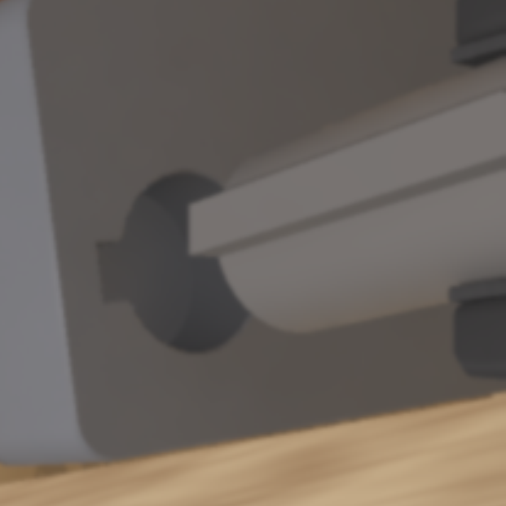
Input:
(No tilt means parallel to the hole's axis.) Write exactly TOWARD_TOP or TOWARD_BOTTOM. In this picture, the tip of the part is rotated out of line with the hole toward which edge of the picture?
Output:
TOWARD_BOTTOM

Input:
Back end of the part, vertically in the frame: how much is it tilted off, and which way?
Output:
4°, up

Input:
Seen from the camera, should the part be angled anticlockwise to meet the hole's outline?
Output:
Yes

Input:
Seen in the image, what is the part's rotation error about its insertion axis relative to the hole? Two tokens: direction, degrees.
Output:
clockwise 10

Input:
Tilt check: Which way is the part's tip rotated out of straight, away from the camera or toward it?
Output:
The tip is rotated 7° away from the camera.

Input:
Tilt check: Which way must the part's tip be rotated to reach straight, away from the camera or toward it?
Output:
The tip must be rotated 7° toward the camera.

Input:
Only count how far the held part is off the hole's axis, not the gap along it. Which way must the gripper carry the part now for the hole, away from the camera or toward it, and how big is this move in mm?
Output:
Away from the camera, 4.7 mm.

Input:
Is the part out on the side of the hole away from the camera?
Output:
No
